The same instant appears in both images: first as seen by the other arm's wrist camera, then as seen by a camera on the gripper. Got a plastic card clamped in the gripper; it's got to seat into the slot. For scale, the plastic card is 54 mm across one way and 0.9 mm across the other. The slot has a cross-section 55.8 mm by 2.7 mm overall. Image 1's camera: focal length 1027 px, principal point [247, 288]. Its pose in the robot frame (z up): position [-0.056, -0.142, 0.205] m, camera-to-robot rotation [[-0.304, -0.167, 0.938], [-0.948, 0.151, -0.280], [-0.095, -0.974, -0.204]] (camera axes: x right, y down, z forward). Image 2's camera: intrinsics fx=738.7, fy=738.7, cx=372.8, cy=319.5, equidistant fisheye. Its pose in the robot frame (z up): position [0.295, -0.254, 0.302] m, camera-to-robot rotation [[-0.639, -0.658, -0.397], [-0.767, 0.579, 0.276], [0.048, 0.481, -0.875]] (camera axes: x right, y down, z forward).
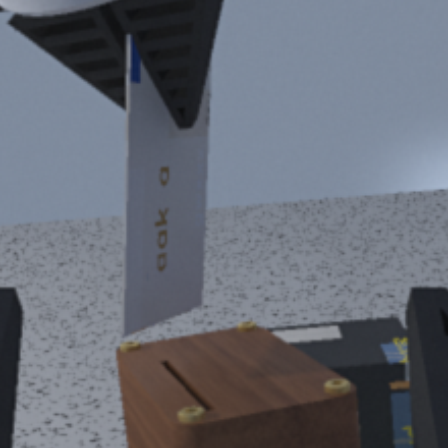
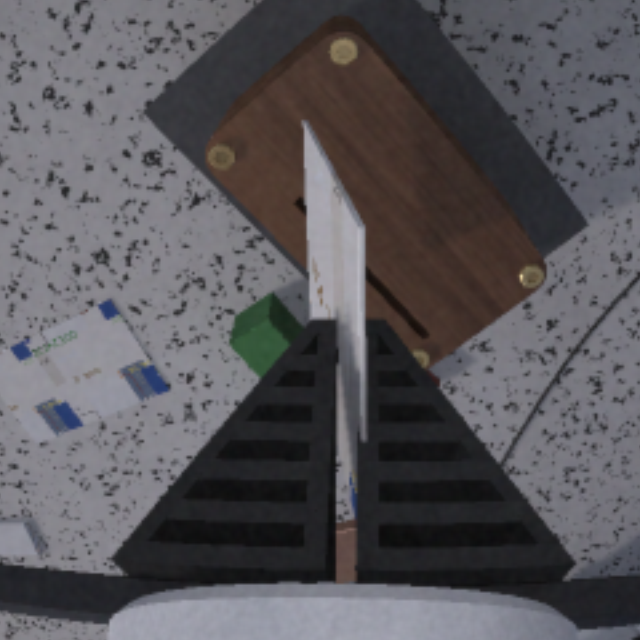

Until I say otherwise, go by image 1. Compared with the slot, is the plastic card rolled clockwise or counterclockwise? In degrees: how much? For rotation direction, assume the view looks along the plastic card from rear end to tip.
40° clockwise
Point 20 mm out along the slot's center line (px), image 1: [178, 316]
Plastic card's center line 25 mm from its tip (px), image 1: [167, 240]
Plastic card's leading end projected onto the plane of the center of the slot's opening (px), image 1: [169, 363]
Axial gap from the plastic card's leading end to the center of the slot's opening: 13.9 mm
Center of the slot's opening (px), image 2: [365, 271]
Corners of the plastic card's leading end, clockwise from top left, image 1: [123, 336], [198, 306], [200, 306], [125, 337]
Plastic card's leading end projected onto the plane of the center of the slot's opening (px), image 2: [310, 208]

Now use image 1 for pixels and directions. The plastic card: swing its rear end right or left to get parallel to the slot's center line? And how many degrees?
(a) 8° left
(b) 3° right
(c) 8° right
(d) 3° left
a
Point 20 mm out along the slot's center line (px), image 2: [368, 305]
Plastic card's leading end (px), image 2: [308, 227]
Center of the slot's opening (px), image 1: [185, 383]
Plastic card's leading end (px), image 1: [164, 320]

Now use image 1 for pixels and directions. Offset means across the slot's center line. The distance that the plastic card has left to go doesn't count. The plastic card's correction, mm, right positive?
4.0 mm

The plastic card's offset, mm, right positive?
-4.0 mm

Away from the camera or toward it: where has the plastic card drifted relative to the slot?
Away from it

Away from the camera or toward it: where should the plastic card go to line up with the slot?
Toward it
